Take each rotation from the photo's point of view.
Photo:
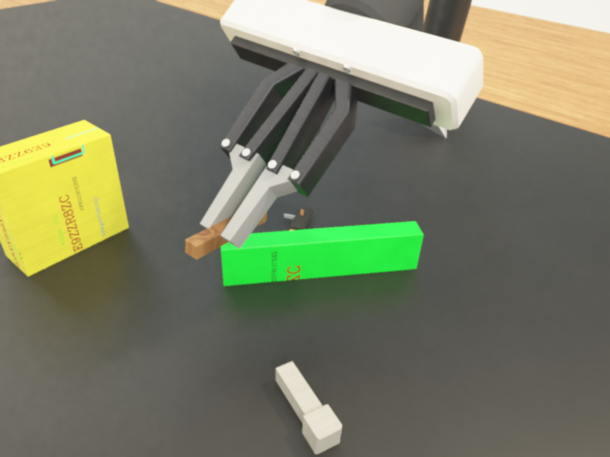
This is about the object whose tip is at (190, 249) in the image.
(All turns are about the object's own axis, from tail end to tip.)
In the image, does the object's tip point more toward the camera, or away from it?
toward
